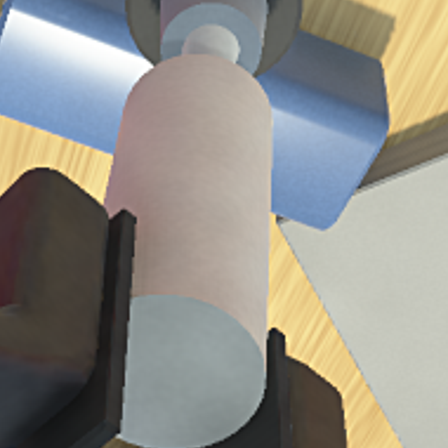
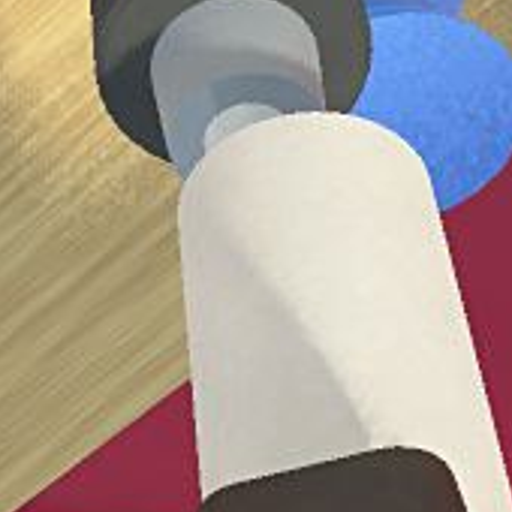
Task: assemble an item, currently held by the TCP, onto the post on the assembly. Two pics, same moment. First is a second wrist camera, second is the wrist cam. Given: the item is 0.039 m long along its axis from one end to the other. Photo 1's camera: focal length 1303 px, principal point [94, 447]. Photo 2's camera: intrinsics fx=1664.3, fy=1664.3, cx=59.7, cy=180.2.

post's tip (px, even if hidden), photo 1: [209, 78]
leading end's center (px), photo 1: [197, 124]
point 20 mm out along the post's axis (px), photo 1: [201, 199]
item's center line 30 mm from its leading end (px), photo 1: [175, 304]
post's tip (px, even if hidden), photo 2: [258, 194]
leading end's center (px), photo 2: [303, 206]
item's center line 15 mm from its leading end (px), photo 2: [338, 410]
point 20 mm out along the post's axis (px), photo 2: [304, 442]
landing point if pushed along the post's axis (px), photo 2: [294, 166]
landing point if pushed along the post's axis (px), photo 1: [198, 103]

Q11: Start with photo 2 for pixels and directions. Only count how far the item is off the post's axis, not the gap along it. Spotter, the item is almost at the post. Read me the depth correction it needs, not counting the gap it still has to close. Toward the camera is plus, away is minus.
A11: -1 mm

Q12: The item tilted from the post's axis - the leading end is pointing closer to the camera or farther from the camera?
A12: closer

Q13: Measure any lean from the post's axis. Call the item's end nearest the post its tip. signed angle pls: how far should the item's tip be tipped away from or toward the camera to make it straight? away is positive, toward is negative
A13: +4°

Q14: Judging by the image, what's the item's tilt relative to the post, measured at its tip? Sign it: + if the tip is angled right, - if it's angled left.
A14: 2°

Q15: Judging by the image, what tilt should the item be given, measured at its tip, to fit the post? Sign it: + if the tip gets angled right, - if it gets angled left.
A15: -2°

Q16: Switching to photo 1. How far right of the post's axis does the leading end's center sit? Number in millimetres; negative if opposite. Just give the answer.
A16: -1

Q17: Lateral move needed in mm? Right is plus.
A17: 1 mm
